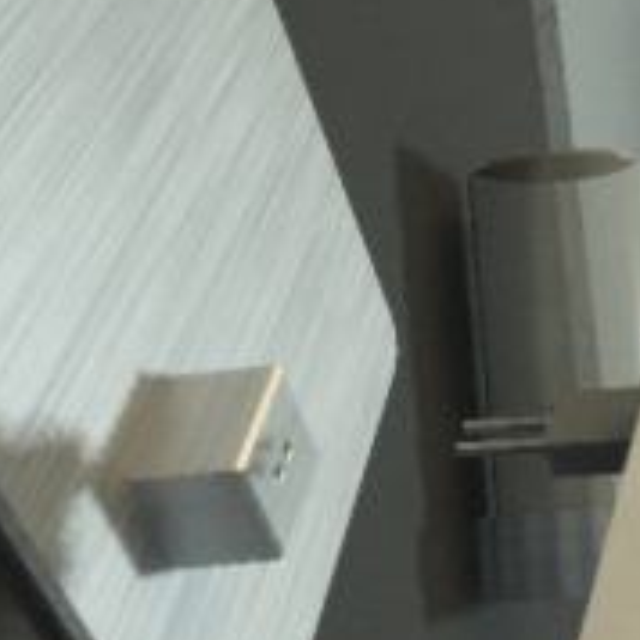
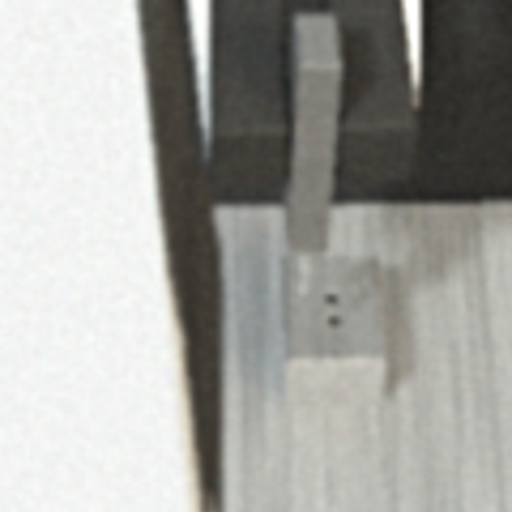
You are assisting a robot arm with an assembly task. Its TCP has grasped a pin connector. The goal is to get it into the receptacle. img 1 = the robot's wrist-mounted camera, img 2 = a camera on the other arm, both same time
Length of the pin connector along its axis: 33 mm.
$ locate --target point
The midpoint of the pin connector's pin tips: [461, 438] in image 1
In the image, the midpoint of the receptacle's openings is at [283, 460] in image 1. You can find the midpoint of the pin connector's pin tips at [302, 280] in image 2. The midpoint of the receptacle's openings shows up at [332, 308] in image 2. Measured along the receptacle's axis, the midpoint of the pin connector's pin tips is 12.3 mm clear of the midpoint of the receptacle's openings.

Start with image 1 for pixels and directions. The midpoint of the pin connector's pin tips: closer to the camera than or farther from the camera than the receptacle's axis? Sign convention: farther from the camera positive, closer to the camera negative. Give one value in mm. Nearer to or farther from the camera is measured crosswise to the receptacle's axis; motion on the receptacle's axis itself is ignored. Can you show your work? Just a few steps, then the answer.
Image 1: tip at [461, 438], receptacle at [283, 460]
Image 2: tip at [302, 280], receptacle at [332, 308]
Let g be the gap along the axis, d the offset away from image 1's camera, and s the offset downward in image 1
s ≈ -0.3 mm
In image 1 it looks 13.5 mm out along the axis: 0.92 g + 0.39 d = 13.5
In image 2 it looks 2.4 mm out along the axis: 0.52 g - 0.69 d + 0.5 s = 2.4
Solving: g = 12.3 mm, d = 5.6 mm
Final answer: 5.6

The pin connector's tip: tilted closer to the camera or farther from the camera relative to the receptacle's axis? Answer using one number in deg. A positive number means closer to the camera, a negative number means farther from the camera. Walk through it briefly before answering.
If it were straight, the pin connector would be seen about 73° from end-on
It's seen about 68° from end-on
Its rear end leans 73 - 68 = 5° closer to the camera, so its tip points farther from the camera
Final answer: -5
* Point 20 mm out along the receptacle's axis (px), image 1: [540, 435]
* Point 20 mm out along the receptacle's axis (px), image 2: [338, 192]
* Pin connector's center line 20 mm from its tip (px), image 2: [311, 137]
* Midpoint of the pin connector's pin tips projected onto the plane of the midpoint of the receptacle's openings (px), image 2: [299, 348]
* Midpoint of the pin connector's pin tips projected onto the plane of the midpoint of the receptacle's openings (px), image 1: [311, 453]
